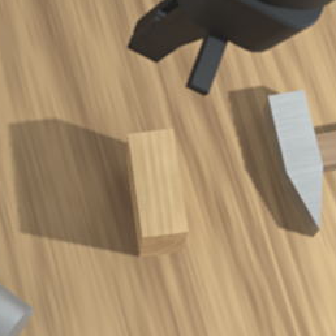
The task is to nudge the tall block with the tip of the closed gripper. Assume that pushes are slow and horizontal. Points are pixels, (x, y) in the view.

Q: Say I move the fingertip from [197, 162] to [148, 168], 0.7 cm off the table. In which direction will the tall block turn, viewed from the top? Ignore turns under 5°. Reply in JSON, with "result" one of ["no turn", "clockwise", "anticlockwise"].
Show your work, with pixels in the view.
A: In the view, it goes mostly left.
The center of mass is at [155, 194]. Projected to the push's height, it's at [154, 203].
The push's line passes above the center of mass.
Pushing left, above the center of mass, turns it counterclockwise.
Answer: {"result": "anticlockwise"}
